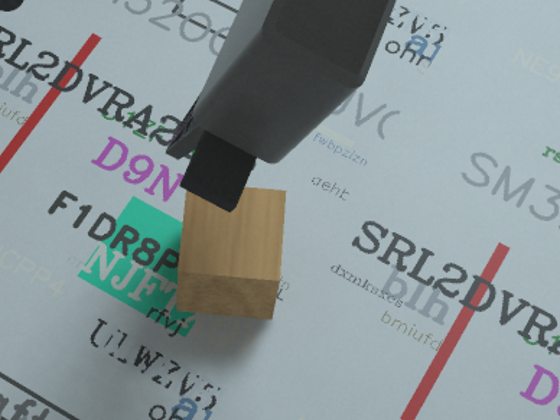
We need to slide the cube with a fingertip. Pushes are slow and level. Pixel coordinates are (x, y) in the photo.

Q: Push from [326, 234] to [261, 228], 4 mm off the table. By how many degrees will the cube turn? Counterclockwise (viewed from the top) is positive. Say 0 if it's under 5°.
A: 15
